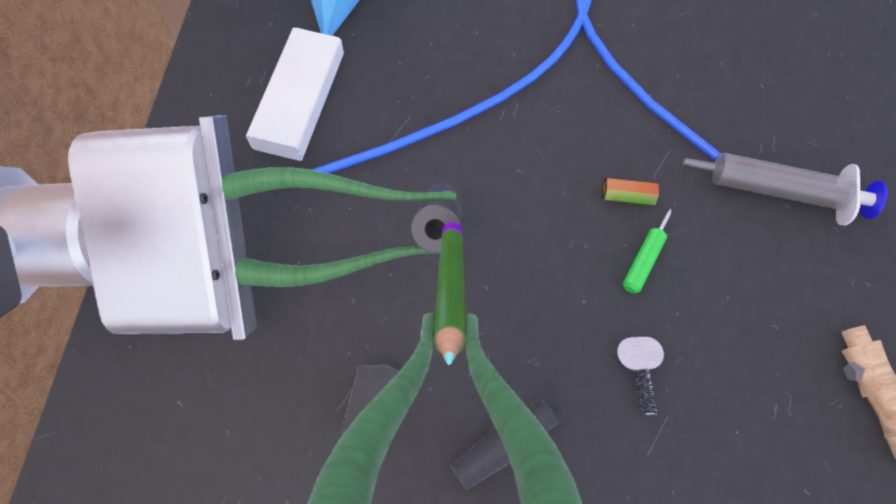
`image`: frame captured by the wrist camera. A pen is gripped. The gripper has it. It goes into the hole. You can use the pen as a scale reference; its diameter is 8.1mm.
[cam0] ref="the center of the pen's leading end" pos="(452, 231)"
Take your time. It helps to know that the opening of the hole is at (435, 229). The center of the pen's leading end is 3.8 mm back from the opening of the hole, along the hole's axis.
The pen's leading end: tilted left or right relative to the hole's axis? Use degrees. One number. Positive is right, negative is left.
-1
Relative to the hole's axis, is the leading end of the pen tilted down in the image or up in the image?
up
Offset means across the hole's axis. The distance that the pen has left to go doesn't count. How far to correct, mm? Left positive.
7.1 mm
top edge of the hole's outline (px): (435, 218)
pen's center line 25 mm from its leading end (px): (451, 248)
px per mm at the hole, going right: 2.4
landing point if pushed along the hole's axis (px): (452, 229)
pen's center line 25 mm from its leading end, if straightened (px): (450, 246)
